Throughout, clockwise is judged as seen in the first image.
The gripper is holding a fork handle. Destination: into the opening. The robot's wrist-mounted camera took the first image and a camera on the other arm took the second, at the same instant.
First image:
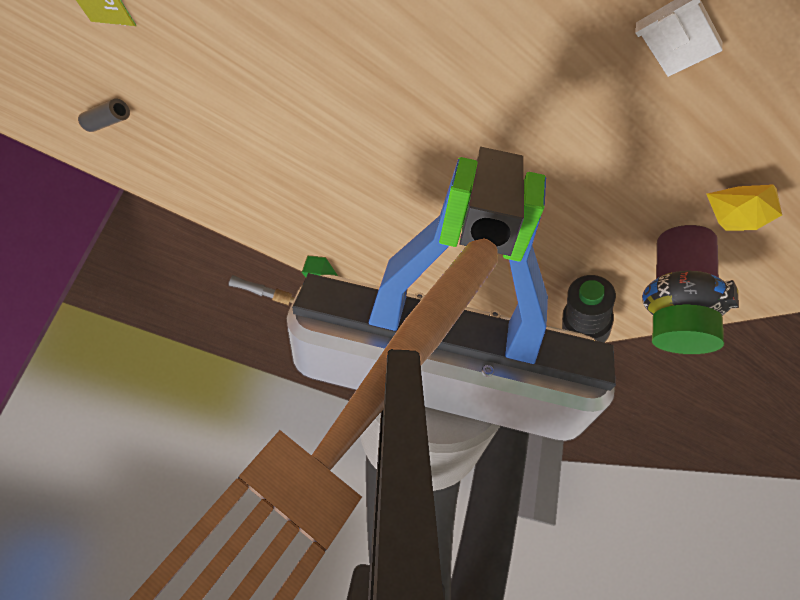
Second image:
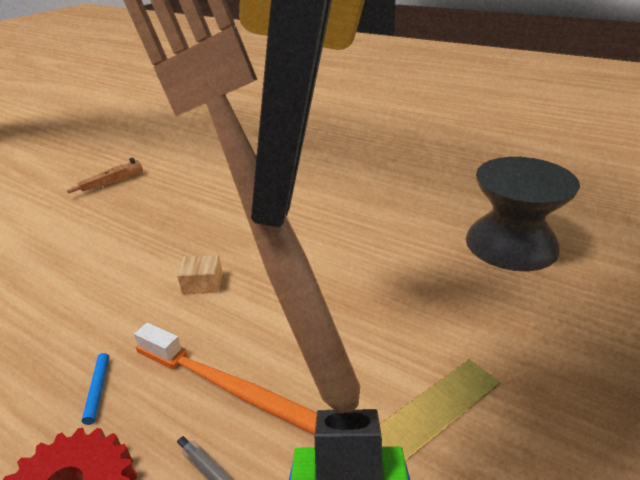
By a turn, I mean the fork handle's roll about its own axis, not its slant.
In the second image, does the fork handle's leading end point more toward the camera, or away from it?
Away
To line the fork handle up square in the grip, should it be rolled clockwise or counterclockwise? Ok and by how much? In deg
14° counterclockwise
